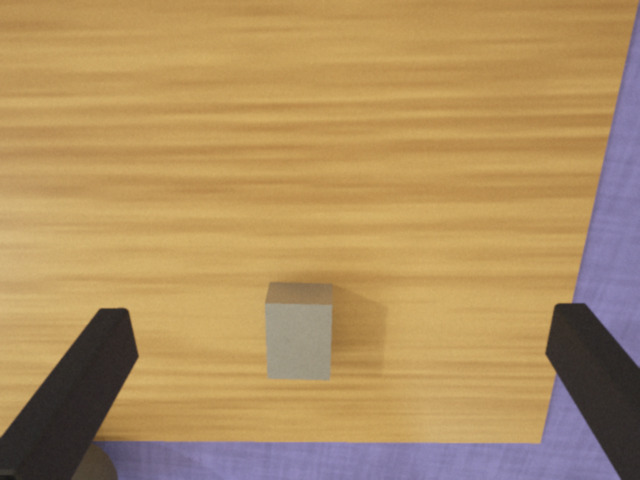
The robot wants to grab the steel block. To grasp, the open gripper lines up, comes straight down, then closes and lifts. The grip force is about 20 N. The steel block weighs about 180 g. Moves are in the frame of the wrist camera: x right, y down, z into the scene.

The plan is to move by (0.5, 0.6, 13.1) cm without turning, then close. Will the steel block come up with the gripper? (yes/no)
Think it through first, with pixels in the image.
Open fingertips: (248, 293) and (431, 291)
Their height above the table: 0.6 cm
Way in: clear.
The fingers overlap it by 1.3 cm from their tips.
They meet a corner or a slope.
That's too steep for friction to hold.
Answer: no
